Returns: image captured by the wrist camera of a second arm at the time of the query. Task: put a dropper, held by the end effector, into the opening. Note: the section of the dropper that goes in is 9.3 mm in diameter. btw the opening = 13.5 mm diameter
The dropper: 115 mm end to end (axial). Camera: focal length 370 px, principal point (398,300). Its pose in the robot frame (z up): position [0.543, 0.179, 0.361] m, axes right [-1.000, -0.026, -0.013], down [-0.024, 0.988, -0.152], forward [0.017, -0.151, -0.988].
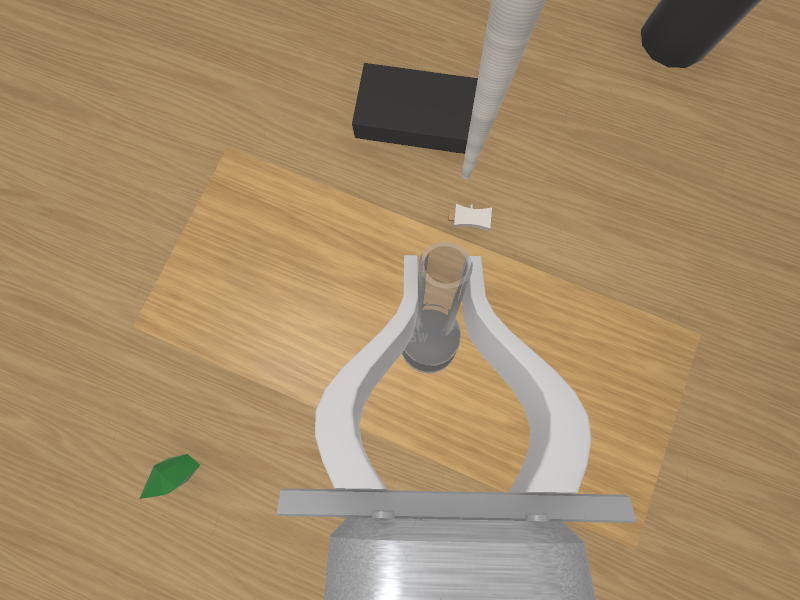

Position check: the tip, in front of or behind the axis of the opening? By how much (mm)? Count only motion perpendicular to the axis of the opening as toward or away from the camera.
1.5 mm in front

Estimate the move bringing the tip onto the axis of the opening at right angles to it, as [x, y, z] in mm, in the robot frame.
[-0.2, -1.5, -0.4]

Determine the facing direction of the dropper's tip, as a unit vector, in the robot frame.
[0.06, 0.30, -0.95]
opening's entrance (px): (445,264)
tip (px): (465,176)
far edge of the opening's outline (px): (449,246)
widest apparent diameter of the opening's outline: 43 px
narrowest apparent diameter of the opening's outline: 37 px
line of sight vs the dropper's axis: 46°
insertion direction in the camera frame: [0.01, 0.42, 0.91]
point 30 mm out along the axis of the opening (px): (459,201)

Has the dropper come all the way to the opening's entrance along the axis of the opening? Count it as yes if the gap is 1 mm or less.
no
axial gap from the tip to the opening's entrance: 39.9 mm
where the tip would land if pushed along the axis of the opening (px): (445,268)
